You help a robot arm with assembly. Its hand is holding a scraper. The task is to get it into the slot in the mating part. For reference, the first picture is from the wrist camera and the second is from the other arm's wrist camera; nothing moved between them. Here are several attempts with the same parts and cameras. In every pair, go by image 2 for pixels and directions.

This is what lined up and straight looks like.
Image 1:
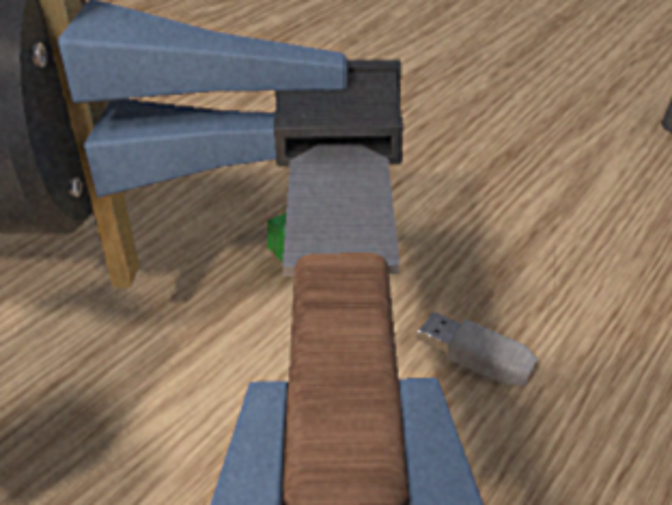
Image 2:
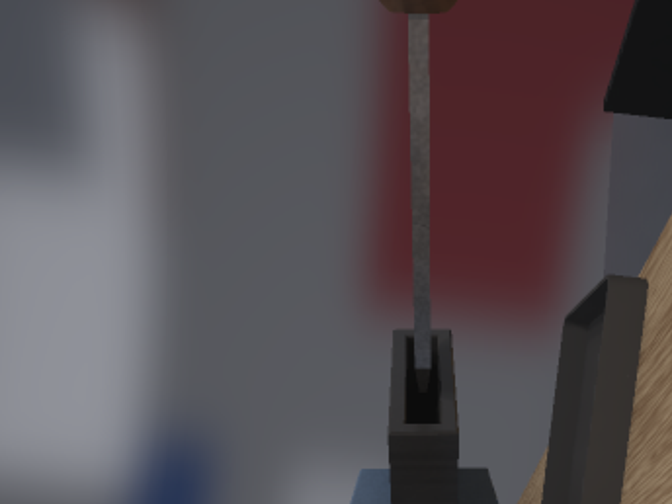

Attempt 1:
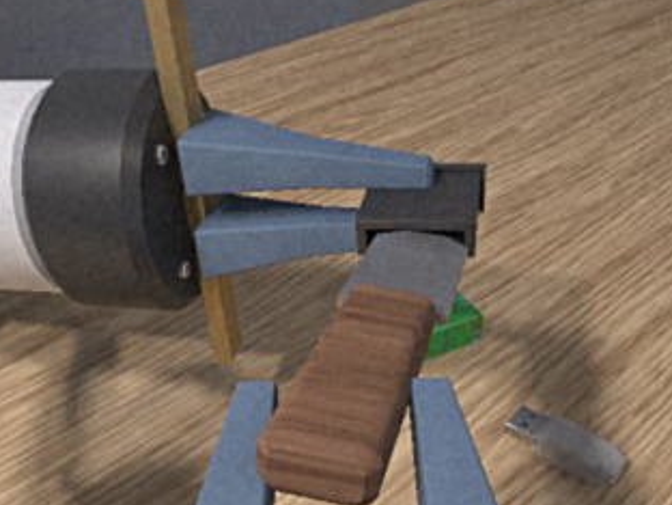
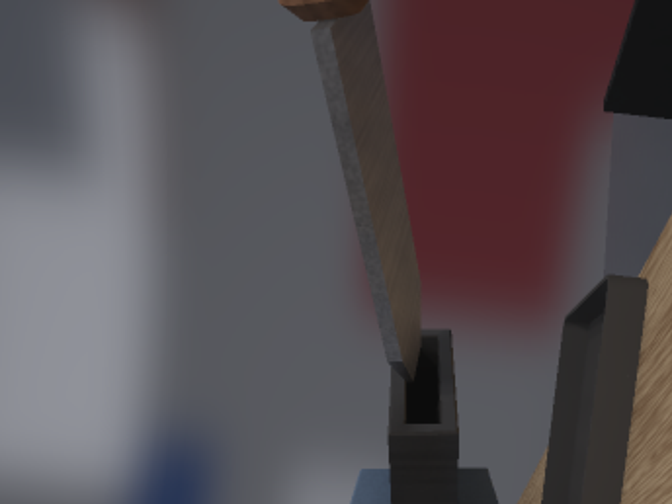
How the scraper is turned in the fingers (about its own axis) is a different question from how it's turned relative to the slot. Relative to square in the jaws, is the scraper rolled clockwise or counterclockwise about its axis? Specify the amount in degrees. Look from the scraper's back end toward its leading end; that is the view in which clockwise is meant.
Clockwise, 6°

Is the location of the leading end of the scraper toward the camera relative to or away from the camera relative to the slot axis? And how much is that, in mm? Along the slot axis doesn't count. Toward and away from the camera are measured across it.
Away, 3.0 mm

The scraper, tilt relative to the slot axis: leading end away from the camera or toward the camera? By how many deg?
Away, 3°

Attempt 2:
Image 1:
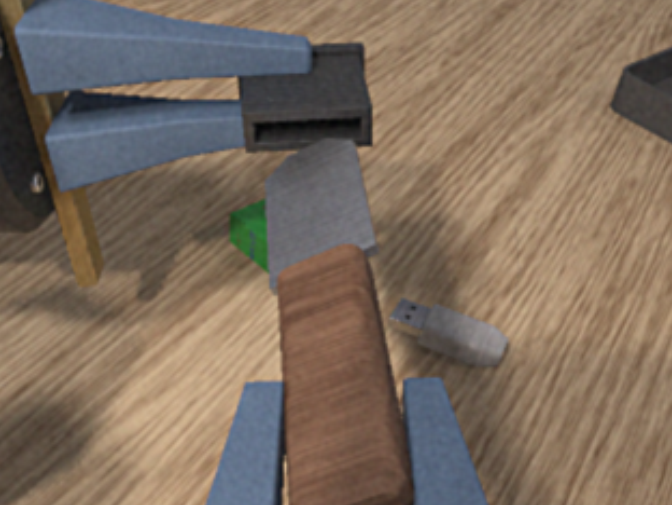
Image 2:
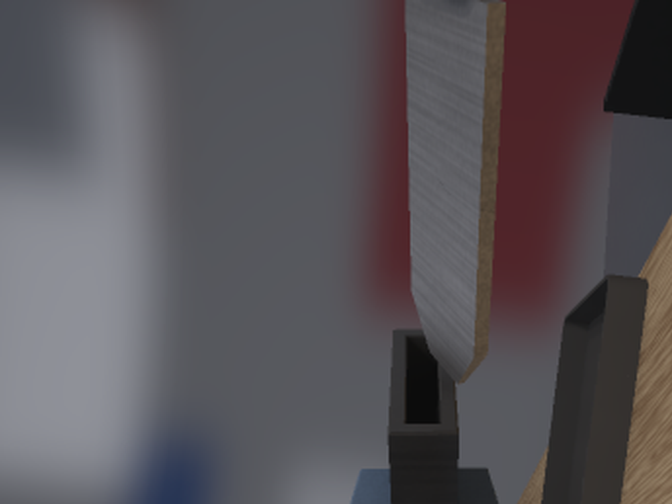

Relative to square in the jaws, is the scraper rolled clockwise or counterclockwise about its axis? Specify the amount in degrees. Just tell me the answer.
Counterclockwise, 23°

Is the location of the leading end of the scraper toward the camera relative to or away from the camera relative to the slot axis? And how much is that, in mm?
Toward, 0.1 mm

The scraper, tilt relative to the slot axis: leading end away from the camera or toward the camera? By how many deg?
0°
